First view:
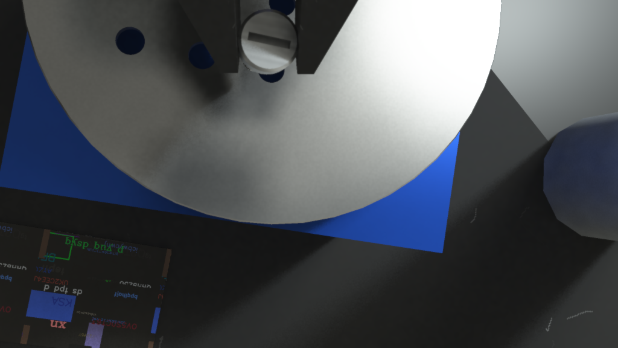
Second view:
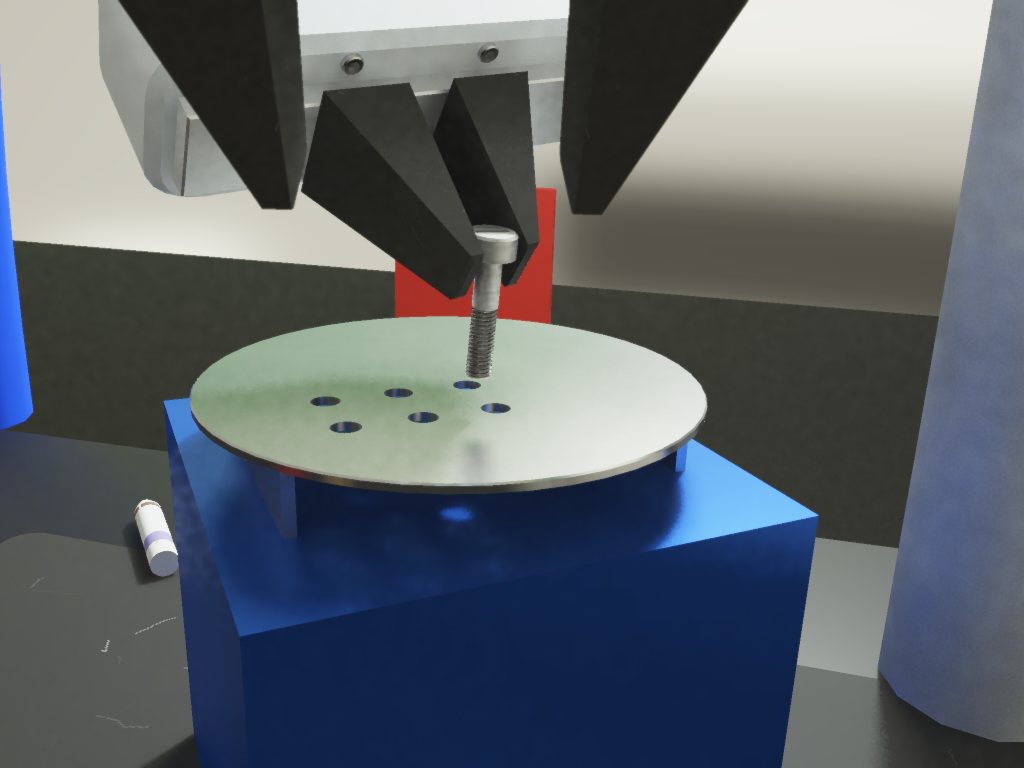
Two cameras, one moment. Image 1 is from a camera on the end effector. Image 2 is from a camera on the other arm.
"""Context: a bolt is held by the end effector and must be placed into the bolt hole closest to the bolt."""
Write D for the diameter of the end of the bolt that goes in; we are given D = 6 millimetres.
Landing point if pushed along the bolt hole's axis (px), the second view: (477, 411)
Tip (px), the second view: (478, 374)

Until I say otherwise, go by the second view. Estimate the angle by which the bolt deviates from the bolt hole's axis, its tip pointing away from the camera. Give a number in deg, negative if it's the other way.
6
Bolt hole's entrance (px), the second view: (495, 408)
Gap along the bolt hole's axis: 9 mm
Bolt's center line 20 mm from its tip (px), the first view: (262, 49)

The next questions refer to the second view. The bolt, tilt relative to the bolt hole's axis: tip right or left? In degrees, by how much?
4° left

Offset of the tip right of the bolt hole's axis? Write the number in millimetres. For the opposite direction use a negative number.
-4

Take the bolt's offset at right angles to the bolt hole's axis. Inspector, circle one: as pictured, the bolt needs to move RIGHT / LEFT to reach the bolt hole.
Right

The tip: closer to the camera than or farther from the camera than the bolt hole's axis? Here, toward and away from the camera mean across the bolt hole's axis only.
Closer
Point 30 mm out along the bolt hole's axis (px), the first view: (286, 37)
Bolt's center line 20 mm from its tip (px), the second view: (486, 291)
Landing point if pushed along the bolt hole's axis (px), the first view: (252, 67)
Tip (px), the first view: (254, 59)
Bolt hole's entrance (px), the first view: (271, 69)

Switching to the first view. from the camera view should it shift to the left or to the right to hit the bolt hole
to the right
